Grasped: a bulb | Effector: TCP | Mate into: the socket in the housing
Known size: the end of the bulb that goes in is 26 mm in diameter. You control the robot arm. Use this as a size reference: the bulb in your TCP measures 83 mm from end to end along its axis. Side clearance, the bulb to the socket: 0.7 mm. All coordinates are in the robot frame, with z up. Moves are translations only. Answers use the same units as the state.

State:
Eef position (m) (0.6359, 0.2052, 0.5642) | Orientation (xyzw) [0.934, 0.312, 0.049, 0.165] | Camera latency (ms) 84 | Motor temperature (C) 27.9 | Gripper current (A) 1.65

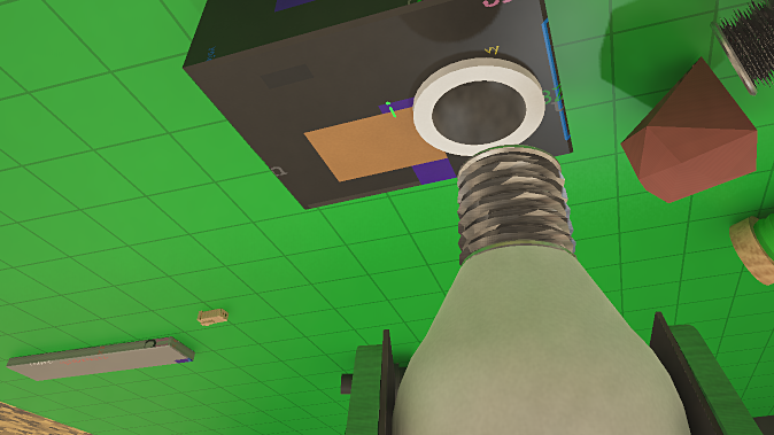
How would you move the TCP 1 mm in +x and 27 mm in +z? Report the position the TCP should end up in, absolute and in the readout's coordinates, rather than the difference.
(0.6369, 0.2052, 0.5912)
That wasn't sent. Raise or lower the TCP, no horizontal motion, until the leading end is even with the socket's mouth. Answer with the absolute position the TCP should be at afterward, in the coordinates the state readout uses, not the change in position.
(0.6359, 0.2052, 0.5356)
